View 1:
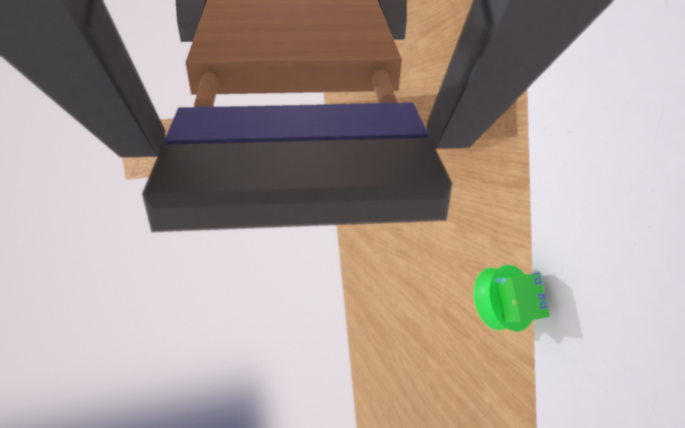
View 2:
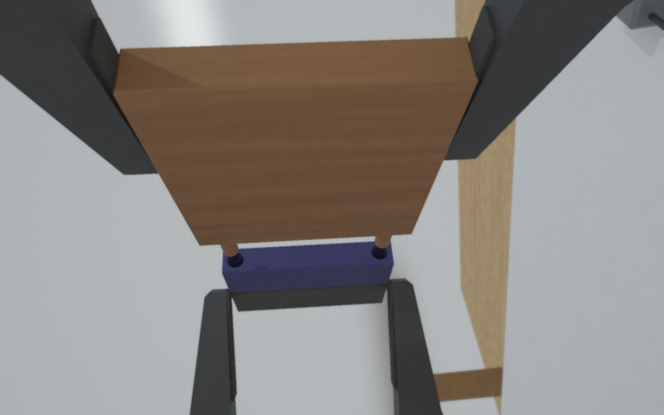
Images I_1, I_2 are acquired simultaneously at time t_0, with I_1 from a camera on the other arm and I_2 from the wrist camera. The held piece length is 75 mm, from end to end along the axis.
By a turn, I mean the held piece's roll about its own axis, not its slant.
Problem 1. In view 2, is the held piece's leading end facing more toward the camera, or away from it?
away
